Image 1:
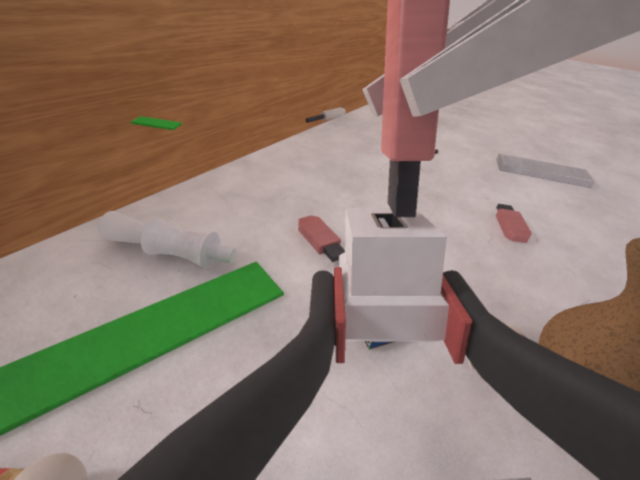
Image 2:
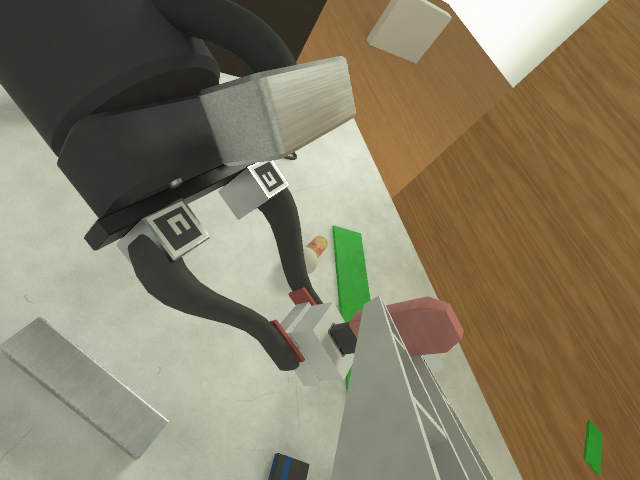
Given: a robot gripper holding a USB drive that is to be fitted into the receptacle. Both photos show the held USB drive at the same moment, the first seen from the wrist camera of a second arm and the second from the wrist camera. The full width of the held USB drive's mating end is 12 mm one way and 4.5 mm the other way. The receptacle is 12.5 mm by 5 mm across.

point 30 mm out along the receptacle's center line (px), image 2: [402, 333]

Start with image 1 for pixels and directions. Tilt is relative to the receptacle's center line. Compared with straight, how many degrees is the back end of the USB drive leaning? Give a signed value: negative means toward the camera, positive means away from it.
-2.4°

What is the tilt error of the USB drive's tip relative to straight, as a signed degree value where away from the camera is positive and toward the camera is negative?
+2.4°
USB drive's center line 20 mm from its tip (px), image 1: [407, 116]
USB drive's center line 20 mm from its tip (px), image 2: [380, 333]
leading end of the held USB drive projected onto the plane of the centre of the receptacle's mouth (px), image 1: [399, 222]

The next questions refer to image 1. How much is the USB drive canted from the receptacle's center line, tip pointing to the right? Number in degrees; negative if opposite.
-0.2
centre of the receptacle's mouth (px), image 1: [388, 220]

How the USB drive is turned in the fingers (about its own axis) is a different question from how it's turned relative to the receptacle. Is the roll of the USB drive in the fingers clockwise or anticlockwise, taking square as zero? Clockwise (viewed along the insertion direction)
clockwise
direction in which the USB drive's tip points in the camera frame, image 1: [0.02, 0.94, 0.35]
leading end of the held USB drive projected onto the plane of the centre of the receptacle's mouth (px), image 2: [333, 340]
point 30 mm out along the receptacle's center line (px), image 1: [395, 79]
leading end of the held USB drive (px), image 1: [400, 210]

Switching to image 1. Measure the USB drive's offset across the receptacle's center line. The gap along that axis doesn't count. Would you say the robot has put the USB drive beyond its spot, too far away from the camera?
No

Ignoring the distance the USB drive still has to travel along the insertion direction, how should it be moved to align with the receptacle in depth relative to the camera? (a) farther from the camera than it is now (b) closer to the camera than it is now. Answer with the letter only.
a
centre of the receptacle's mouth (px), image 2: [338, 339]
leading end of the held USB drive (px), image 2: [339, 339]
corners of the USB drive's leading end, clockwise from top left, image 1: [387, 203], [405, 203], [416, 217], [394, 217]

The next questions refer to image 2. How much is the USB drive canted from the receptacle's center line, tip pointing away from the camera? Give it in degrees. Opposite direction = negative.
1.2
